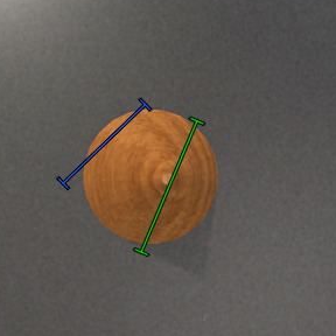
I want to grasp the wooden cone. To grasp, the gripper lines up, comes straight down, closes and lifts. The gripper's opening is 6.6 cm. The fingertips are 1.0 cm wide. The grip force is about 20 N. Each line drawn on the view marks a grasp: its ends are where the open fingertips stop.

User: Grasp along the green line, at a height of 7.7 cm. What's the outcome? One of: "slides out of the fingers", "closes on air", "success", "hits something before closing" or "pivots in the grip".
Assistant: closes on air
